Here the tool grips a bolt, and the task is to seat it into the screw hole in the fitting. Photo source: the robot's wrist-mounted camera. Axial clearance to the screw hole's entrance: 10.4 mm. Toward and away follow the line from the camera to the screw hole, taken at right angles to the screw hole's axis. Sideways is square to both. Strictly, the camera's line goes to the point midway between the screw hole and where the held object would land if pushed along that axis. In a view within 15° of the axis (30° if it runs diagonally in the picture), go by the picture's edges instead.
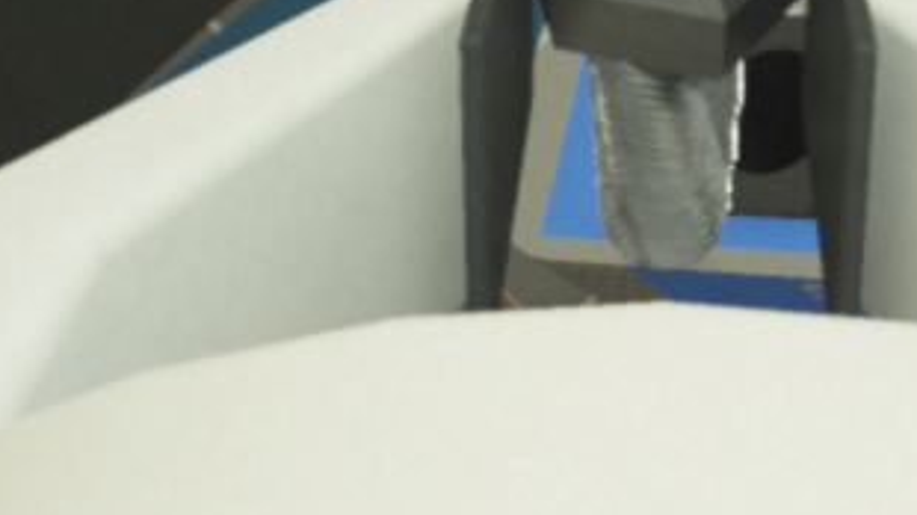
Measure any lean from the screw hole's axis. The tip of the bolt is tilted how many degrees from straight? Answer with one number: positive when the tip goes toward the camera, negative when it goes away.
-21°
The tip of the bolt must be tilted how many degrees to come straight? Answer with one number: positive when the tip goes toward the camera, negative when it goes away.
+21°
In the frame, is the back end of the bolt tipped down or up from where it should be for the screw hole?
up
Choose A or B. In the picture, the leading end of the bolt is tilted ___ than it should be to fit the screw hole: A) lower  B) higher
A
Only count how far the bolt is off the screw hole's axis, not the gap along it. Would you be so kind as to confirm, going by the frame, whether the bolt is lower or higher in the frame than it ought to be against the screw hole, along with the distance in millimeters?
Lower, 13.7 mm
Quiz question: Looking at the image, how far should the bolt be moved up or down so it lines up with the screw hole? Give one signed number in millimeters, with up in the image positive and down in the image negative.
+13.7 mm
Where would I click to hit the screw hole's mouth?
[769, 110]
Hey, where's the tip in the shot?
[663, 209]
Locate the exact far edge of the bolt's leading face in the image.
[623, 164]
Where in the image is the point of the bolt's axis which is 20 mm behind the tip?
[665, 129]
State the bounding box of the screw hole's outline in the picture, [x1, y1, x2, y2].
[709, 49, 831, 174]
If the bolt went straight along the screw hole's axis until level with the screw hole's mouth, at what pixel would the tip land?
[711, 246]
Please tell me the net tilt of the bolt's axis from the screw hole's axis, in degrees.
27
